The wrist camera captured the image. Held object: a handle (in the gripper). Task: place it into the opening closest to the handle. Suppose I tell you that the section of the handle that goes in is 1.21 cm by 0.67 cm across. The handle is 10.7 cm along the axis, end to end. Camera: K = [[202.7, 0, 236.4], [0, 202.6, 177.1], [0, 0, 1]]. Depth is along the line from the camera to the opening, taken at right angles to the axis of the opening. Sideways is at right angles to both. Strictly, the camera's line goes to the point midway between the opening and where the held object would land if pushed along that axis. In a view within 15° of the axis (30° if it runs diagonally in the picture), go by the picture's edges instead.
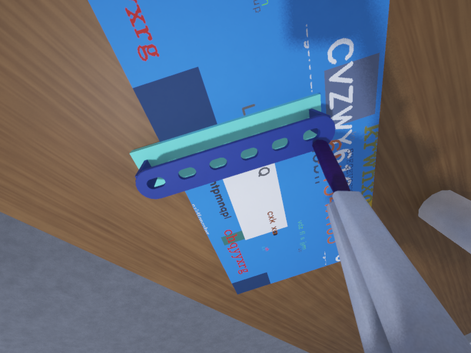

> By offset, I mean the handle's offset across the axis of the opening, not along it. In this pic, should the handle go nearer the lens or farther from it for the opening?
Nearer
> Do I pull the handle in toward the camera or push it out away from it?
Pull it in toward the camera, 6.9 mm.
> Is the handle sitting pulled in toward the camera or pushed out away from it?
Pushed out away from the camera, 6.9 mm.
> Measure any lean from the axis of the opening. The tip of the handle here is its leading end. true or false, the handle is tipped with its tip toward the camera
false
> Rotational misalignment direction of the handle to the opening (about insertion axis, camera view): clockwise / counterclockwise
clockwise
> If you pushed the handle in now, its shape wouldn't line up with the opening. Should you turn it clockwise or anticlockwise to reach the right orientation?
Turn it anticlockwise.
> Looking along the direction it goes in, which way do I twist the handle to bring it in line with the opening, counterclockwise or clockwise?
Twist it 14° counterclockwise.
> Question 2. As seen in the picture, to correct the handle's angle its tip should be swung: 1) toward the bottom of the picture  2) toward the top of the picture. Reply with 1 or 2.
1
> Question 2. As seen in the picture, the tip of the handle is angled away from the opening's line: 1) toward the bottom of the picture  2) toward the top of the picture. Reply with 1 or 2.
2
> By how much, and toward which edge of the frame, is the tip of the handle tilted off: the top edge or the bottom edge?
18° toward the top edge
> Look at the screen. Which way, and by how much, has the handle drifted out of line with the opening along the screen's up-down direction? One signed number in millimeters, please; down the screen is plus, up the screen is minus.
+1.5 mm
